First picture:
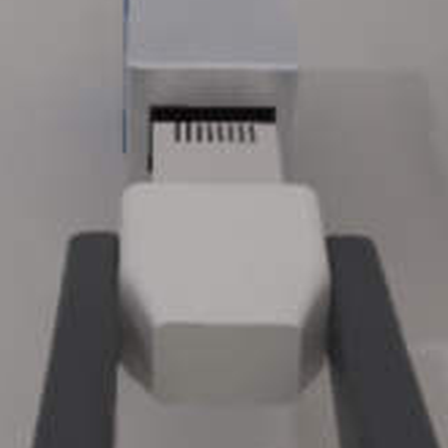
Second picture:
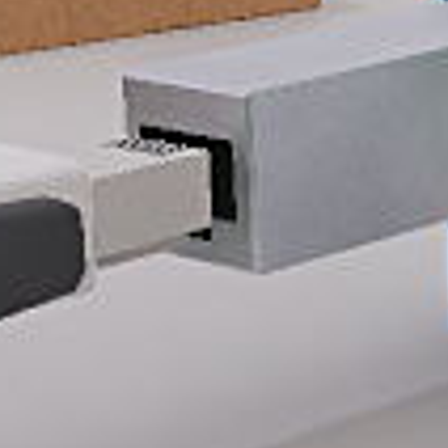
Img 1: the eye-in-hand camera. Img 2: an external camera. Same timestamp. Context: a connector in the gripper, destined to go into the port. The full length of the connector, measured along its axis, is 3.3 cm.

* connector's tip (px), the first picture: (213,152)
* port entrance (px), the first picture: (211,139)
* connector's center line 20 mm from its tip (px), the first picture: (220,268)
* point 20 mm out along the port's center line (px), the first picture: (218,252)
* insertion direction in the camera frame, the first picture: [0.01, -0.36, 0.93]
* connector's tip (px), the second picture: (167,178)
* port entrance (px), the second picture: (187,172)
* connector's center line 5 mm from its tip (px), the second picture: (123,189)
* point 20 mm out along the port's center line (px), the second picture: (6,218)
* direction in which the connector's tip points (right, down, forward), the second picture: [0.68, -0.21, 0.70]
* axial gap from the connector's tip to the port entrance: 0.002 m
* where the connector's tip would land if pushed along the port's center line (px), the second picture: (187,173)
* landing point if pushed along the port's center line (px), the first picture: (212,140)
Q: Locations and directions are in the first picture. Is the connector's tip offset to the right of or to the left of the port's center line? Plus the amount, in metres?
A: 0.000 m
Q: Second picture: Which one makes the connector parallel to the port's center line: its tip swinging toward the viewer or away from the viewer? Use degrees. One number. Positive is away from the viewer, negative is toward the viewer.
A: 0
